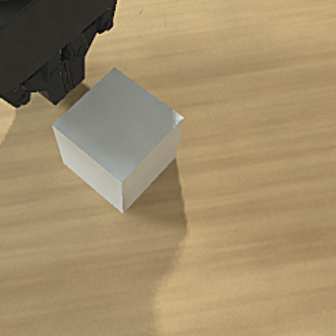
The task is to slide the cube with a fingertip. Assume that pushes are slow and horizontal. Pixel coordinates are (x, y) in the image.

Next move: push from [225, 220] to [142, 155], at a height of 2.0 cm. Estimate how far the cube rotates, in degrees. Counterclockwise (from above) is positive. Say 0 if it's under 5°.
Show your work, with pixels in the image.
In the image, it goes mostly left.
The center of mass is at [118, 142]. Projected to the push's height, it's at [118, 137].
The push's line passes through the center of mass.
Pushing left, through the center of mass, slides it with almost no turn.
Answer: 0
